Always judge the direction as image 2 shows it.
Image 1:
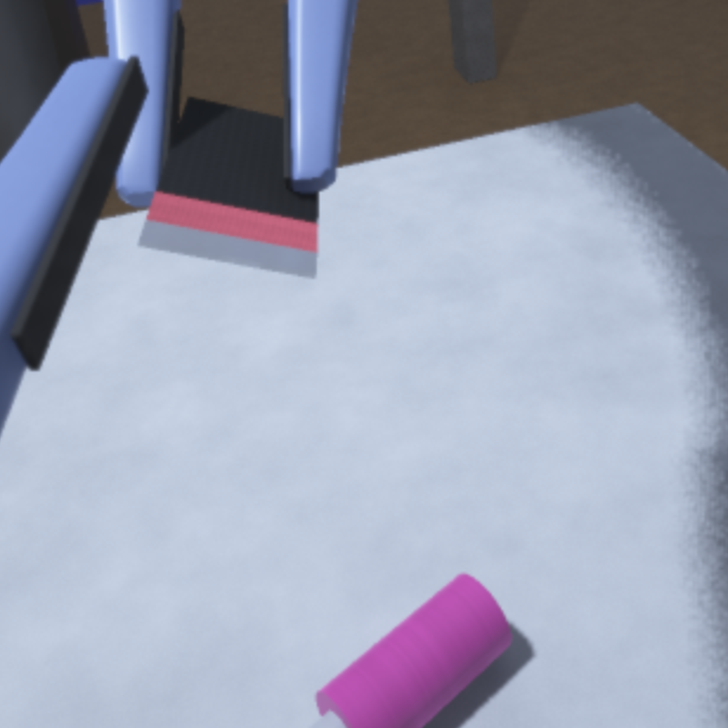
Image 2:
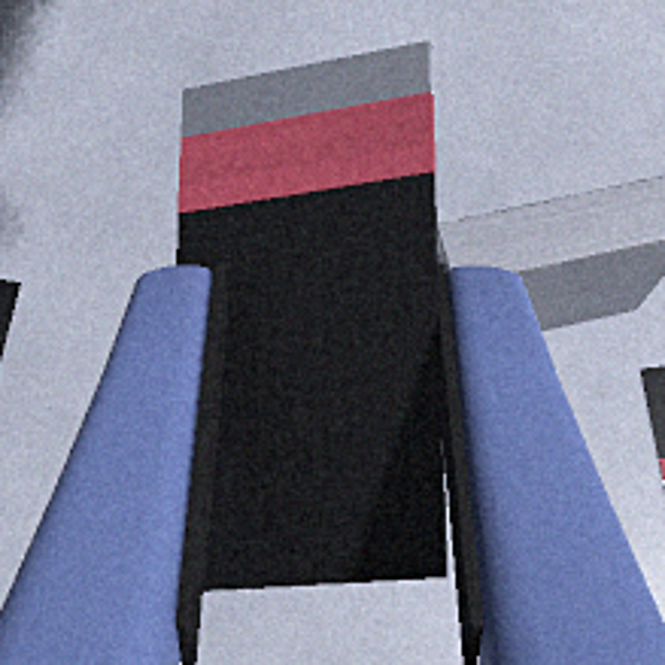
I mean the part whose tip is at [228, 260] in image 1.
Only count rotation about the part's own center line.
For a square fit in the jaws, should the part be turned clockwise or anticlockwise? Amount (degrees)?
clockwise, 19°
